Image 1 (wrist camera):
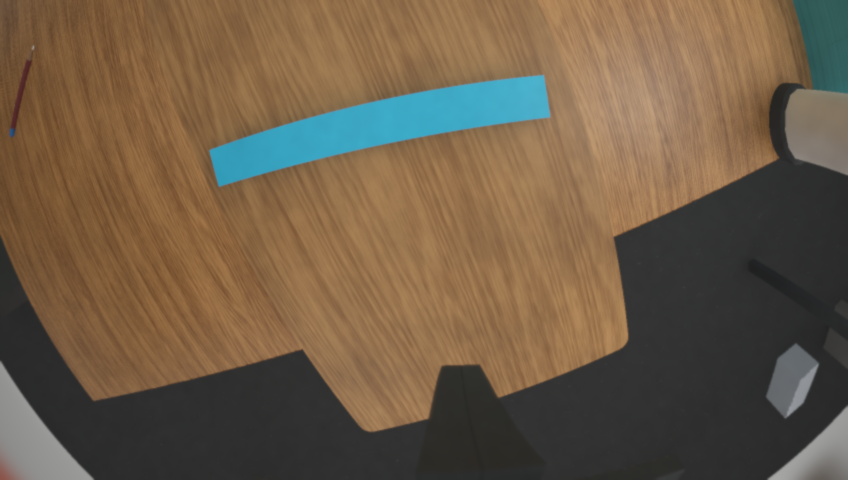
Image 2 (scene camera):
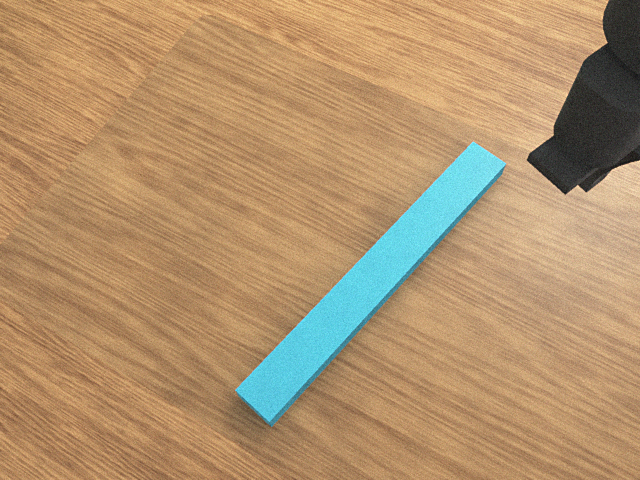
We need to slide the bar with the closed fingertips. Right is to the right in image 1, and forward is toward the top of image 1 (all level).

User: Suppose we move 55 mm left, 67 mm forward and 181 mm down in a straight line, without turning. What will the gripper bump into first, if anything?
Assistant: The bar
